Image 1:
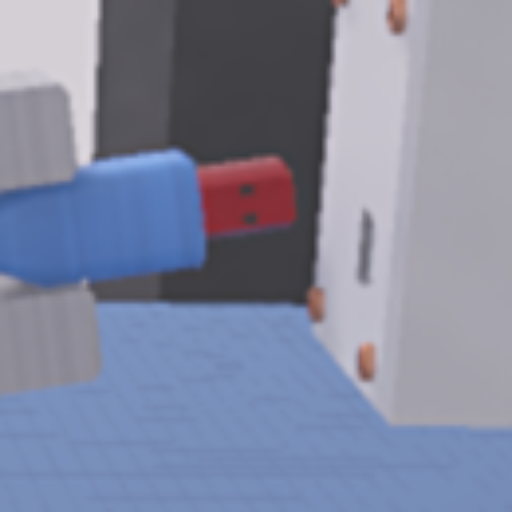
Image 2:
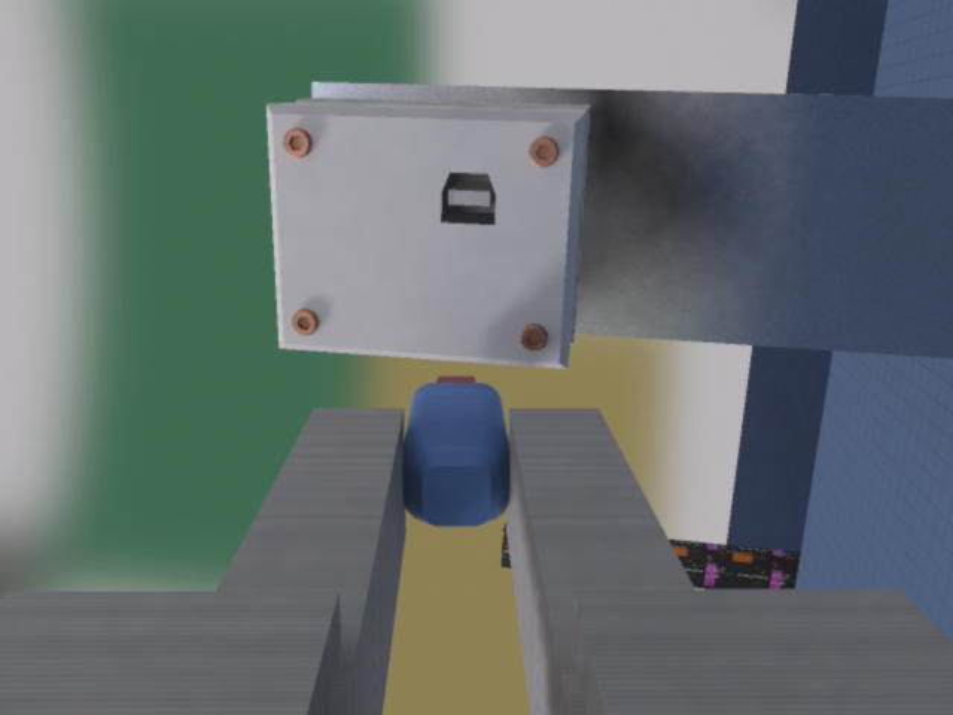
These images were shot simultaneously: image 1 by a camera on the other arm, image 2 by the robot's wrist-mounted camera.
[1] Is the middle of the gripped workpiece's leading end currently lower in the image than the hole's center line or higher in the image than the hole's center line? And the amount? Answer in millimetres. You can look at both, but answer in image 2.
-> 31.0 mm lower
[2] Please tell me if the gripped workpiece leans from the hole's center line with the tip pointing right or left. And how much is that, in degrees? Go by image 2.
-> 9° left
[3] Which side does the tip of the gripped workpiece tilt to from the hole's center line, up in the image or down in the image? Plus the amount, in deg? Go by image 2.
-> 4° down
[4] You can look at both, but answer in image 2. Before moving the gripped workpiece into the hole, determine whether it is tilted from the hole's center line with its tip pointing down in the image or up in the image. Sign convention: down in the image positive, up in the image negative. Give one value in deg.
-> +4
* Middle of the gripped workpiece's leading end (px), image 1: (286, 193)
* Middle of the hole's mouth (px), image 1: (366, 250)
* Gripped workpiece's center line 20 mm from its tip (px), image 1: (128, 216)
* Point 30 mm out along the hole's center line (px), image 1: (99, 241)
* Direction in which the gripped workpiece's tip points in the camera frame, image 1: [0.97, -0.17, 0.16]
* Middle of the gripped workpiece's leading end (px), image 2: (456, 397)
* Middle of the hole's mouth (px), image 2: (468, 198)
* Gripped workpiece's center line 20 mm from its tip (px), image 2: (456, 441)
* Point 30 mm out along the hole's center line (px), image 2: (429, 232)
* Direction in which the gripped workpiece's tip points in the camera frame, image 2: [-0.01, -0.26, 0.97]
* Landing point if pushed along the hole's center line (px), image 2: (459, 390)
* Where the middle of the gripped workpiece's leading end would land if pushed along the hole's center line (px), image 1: (313, 194)
